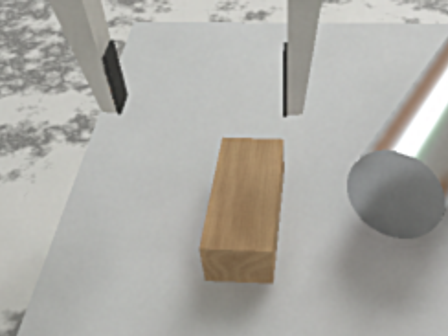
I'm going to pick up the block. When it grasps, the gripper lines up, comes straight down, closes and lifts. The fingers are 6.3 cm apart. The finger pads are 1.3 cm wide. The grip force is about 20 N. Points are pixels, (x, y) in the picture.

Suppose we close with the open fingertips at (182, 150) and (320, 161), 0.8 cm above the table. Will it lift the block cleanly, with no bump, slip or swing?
Yes
